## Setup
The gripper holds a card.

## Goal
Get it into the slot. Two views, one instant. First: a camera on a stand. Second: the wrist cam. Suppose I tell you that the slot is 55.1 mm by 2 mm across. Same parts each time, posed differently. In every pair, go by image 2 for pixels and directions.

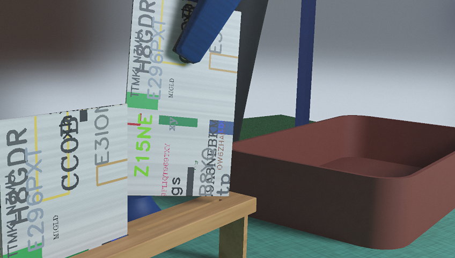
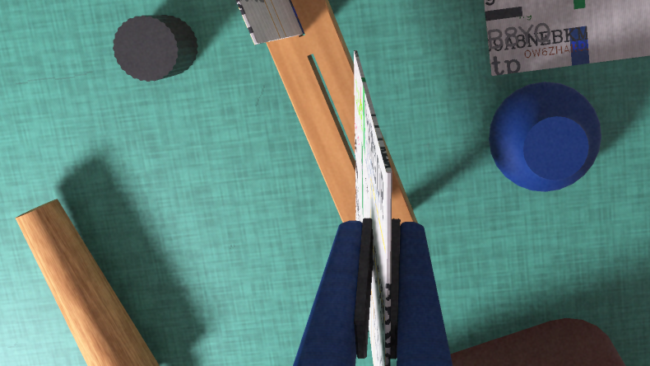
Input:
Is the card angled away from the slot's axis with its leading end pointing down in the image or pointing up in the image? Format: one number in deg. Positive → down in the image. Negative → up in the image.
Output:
-8
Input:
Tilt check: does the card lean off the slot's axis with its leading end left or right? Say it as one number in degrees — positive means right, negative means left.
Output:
-9
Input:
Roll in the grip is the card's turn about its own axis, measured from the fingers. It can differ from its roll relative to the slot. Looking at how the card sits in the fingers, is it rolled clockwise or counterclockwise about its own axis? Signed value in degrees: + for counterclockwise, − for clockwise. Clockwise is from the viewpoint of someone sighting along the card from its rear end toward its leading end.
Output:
0
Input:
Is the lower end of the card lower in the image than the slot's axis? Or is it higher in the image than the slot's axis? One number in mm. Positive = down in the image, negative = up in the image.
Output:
-1.0
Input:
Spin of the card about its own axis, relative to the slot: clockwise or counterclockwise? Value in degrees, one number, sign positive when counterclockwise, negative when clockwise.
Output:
-22
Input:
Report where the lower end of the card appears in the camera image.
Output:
(356, 140)
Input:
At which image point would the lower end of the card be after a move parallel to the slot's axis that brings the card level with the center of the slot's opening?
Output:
(358, 136)
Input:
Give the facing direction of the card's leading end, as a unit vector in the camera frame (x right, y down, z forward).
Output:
[-0.14, -0.33, 0.93]

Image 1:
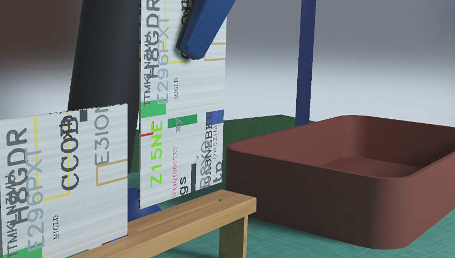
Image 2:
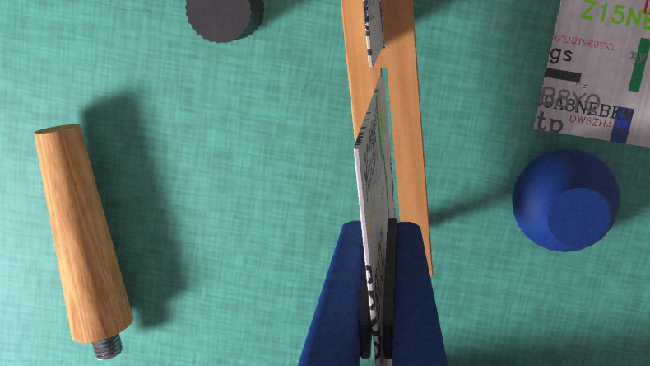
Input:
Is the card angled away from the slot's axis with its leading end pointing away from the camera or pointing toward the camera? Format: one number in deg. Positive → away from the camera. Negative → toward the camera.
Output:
0
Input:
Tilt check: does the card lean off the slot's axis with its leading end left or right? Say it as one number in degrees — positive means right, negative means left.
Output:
0
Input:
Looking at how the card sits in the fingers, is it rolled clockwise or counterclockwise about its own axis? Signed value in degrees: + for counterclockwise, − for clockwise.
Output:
6
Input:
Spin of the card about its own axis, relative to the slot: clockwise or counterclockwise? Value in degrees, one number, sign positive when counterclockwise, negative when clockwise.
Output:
0
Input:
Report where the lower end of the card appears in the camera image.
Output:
(390, 163)
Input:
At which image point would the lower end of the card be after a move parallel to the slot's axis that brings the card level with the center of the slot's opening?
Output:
(390, 155)
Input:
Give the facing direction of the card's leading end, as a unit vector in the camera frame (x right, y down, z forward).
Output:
[0.00, -0.22, 0.98]

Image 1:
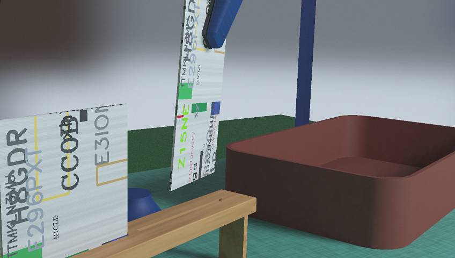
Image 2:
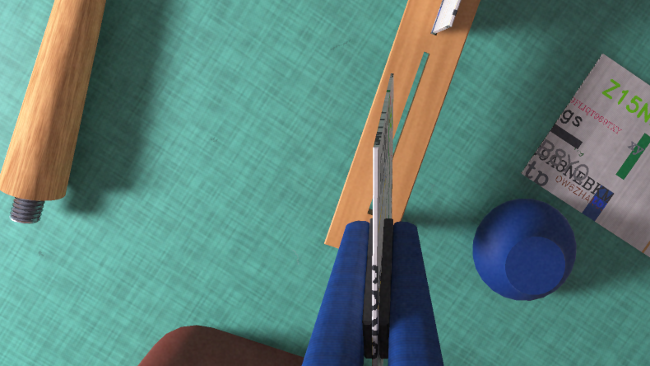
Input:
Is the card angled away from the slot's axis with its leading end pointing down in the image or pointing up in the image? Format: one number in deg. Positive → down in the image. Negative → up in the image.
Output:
-5
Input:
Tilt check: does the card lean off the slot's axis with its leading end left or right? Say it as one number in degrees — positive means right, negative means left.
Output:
2
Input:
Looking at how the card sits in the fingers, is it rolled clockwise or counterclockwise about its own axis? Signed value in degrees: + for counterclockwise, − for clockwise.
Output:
0
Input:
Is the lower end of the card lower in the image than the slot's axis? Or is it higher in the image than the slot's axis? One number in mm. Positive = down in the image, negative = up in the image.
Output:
6.8
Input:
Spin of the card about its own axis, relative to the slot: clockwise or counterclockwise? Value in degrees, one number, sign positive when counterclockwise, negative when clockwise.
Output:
18
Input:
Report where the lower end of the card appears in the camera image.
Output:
(391, 163)
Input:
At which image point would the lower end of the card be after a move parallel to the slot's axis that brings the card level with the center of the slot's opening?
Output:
(391, 155)
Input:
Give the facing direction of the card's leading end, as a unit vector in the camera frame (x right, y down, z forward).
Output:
[0.00, -0.22, 0.98]
